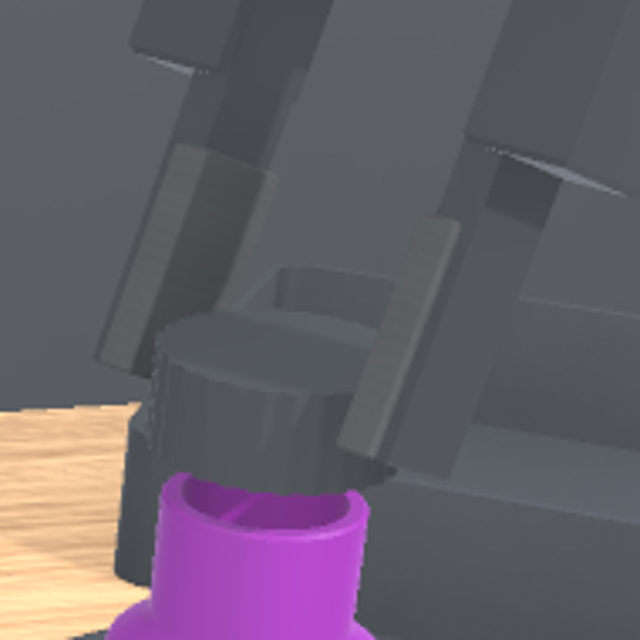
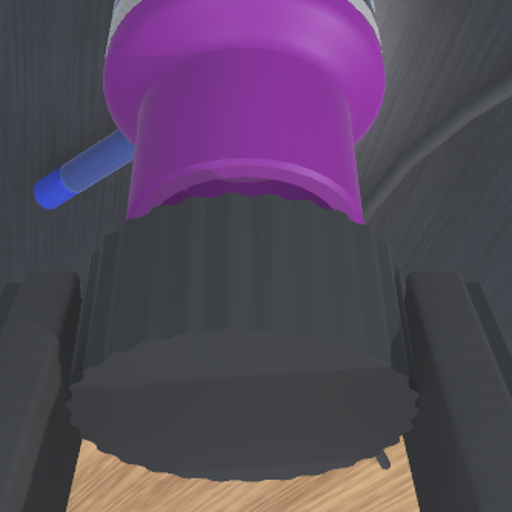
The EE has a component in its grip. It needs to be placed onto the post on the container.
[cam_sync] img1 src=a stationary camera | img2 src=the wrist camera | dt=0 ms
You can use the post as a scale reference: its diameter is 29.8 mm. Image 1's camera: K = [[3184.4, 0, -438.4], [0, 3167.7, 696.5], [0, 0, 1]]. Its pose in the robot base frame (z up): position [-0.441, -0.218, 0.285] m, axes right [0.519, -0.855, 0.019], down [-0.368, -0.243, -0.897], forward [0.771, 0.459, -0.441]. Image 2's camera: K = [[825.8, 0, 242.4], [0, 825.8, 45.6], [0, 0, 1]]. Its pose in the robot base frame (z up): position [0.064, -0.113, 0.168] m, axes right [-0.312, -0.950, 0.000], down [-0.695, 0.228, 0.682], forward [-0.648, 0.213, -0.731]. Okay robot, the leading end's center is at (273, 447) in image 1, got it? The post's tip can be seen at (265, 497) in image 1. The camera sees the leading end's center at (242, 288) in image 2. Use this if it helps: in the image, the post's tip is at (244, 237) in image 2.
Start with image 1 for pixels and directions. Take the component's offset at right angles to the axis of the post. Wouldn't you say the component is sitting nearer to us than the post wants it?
No

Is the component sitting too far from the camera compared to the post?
Yes

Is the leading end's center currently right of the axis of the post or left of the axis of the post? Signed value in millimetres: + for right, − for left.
0.3

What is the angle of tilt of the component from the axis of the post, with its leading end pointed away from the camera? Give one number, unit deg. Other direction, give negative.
0
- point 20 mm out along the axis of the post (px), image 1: (281, 368)
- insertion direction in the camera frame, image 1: [-0.02, 0.90, 0.44]
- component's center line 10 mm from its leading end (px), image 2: (242, 370)
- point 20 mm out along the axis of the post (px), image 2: (244, 396)
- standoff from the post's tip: 7.5 mm
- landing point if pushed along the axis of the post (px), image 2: (242, 234)
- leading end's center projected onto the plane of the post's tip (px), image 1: (267, 495)
